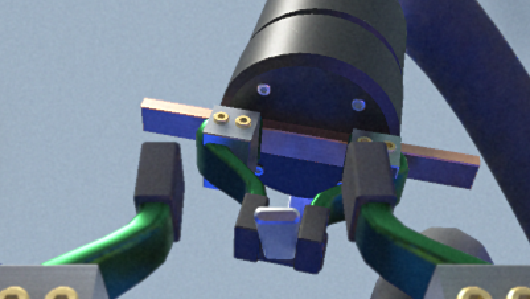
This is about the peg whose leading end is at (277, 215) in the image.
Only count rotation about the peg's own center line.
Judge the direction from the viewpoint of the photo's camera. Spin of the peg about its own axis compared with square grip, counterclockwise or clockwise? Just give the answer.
Counterclockwise
